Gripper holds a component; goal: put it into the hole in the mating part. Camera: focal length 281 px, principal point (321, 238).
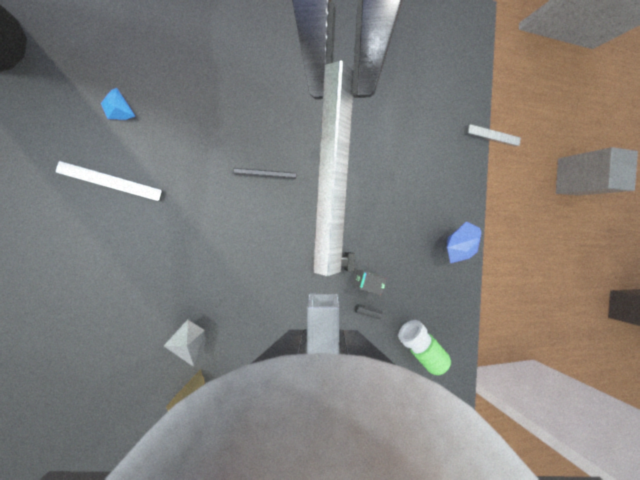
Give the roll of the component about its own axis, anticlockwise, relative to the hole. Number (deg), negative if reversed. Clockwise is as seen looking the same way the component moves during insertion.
-34
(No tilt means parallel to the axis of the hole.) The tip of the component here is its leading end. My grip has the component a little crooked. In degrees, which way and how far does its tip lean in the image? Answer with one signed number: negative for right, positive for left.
3°
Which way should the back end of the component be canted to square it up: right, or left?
It should be canted left.
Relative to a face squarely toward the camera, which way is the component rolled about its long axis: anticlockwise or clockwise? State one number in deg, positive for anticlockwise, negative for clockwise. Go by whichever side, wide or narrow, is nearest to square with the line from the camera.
-33
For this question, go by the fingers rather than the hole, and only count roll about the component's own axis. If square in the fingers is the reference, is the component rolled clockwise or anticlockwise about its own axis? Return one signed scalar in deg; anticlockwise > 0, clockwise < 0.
-20
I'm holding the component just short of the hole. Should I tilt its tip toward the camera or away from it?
Away from the camera.
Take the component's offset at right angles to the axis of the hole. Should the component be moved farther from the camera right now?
No
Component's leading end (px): (327, 271)
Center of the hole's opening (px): (323, 300)
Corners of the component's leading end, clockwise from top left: (312, 272), (326, 268), (341, 271), (327, 275)
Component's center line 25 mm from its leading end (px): (330, 217)
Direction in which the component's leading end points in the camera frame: [-0.06, 0.99, 0.13]
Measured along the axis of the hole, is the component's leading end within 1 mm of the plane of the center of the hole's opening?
No
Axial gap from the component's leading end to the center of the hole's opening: 12.3 mm
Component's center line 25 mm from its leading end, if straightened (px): (327, 217)
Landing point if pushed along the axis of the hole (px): (326, 297)
